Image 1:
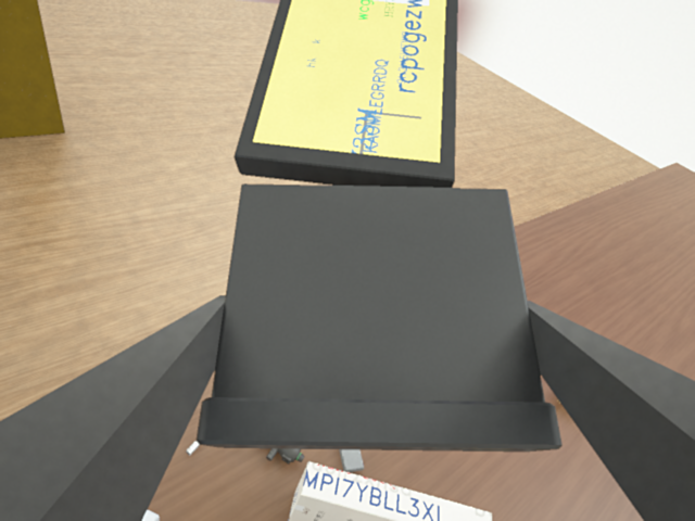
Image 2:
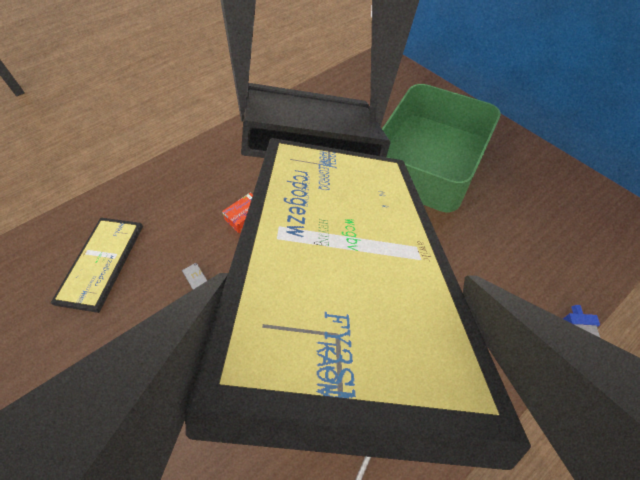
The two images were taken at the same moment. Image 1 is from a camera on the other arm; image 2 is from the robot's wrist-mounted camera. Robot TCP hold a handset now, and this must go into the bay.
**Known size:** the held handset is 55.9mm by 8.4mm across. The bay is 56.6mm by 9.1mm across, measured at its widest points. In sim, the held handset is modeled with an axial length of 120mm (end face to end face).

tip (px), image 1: x=342, y=177
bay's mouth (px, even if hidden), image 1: x=372, y=204
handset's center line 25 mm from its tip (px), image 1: x=354, y=105
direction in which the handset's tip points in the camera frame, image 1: [-0.12, 0.90, -0.43]
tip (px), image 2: x=336, y=158
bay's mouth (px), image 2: x=316, y=147
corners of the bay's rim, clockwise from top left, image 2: x=250, y=128, x=382, y=146, x=377, y=165, x=248, y=149
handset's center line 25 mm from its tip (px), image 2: x=338, y=185
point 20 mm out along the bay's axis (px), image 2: x=321, y=167
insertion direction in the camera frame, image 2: [-0.11, -0.57, 0.82]
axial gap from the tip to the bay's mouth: 8.1 mm
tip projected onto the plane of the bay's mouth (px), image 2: x=333, y=151
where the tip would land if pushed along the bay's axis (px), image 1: x=342, y=204
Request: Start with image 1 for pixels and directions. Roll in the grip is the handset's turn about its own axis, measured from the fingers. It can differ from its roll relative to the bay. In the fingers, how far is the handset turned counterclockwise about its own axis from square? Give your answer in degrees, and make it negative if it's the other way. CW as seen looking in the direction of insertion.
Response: -9
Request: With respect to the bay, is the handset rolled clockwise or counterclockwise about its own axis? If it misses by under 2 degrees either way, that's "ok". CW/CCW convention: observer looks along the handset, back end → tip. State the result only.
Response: ok
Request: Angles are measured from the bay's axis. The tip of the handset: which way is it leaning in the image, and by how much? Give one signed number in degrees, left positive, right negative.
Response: 6°
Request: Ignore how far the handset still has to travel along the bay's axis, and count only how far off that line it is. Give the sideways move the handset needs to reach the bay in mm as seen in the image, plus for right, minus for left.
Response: +7.6 mm
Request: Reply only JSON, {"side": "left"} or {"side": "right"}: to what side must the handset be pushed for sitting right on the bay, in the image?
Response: {"side": "right"}
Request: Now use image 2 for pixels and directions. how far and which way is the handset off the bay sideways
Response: 6.6 mm right
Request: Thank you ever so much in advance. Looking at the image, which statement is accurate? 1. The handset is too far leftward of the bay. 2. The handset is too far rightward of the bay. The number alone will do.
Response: 2
